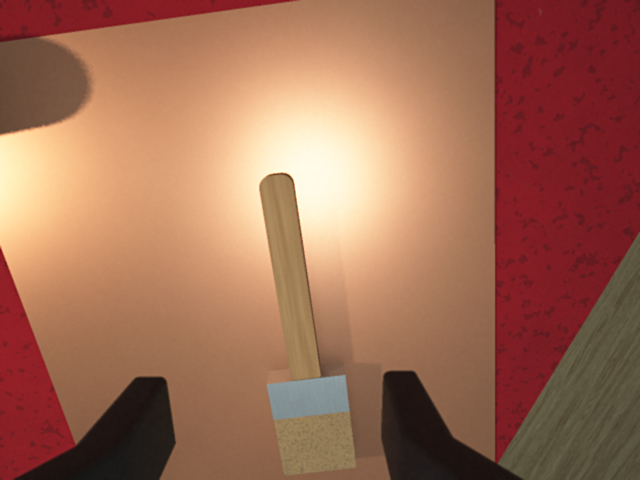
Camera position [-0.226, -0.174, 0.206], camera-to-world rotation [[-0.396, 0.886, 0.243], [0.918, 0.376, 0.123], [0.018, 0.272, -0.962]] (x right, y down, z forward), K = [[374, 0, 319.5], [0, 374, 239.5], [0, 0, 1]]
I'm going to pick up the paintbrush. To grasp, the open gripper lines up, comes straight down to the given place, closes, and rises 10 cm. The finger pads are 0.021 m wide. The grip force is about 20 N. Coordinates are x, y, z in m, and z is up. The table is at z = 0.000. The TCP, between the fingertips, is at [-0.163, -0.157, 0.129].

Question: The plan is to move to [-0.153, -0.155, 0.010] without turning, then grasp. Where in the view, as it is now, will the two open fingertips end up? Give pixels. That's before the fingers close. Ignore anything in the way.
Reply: [246, 274] and [338, 272]

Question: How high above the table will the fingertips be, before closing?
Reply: 0.010 m

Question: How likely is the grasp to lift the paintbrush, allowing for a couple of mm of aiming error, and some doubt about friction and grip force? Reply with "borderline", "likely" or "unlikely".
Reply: borderline

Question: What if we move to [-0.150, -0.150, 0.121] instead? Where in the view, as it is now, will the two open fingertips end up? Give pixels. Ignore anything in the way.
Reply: [191, 437] and [377, 432]

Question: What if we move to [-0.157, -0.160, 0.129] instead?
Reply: [150, 428] and [358, 423]

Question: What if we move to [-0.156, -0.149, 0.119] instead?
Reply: [204, 416] and [389, 411]

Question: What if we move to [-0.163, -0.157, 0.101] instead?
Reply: [204, 348] and [366, 344]

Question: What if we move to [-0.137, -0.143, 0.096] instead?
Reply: [222, 414] and [367, 410]

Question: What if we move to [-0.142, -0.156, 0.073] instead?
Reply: [207, 353] and [334, 350]

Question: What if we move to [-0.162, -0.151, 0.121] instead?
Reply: [201, 401] and [392, 396]

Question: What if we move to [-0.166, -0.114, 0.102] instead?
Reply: [333, 389] and [489, 385]
